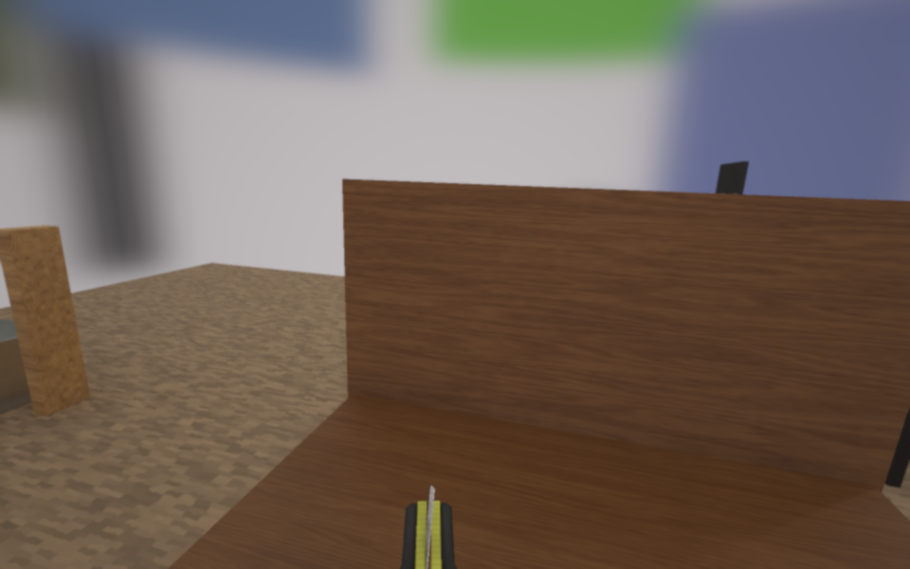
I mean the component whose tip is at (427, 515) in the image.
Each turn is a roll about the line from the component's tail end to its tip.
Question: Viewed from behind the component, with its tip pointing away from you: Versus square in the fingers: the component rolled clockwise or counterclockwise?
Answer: clockwise
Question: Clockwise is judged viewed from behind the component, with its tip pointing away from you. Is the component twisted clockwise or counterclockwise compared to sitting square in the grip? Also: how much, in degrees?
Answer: 5° clockwise
